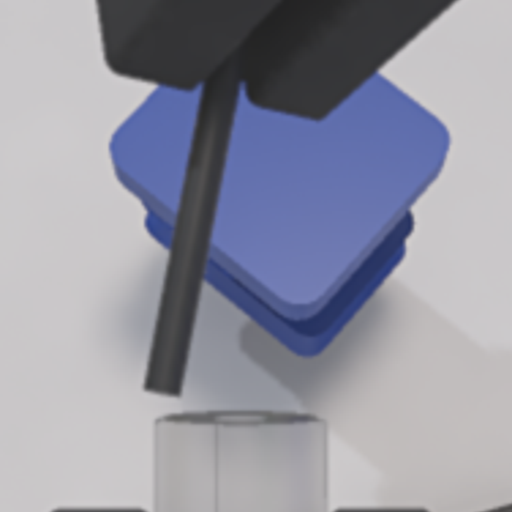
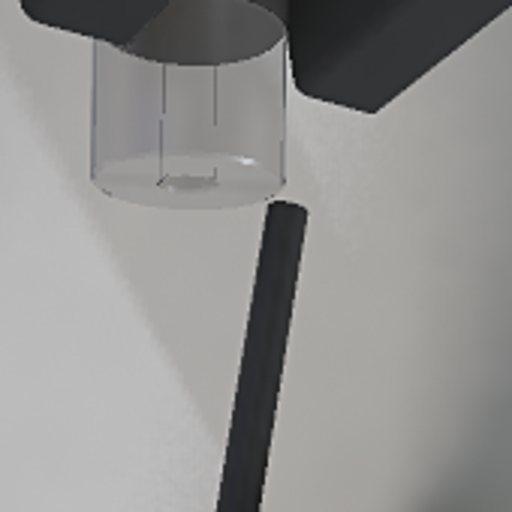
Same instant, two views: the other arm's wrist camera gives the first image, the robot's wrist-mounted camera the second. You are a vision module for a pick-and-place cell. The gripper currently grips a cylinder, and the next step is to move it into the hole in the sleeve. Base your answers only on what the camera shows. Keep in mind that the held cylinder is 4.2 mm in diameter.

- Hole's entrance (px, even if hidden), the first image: (241, 418)
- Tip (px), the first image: (161, 393)
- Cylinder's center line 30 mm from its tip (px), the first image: (214, 121)
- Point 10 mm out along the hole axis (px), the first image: (241, 328)
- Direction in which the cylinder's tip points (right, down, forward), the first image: [-0.19, 0.98, -0.05]
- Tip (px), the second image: (287, 209)
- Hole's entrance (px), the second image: (188, 184)
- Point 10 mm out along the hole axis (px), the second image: (187, 283)
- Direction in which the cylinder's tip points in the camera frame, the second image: [0.15, -0.97, 0.18]
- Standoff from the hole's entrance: 2.2 mm
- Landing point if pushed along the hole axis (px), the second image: (287, 188)
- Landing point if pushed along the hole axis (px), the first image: (161, 414)
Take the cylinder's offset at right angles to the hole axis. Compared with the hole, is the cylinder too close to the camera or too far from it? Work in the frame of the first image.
Too close
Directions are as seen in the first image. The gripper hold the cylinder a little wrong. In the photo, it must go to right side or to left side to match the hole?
Right side
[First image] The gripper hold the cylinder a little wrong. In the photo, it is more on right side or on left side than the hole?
Left side
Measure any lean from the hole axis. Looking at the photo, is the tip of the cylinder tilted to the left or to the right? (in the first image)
To the left.
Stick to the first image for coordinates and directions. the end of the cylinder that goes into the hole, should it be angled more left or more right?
right
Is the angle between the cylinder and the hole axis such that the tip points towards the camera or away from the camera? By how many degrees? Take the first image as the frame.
Away, 1 deg
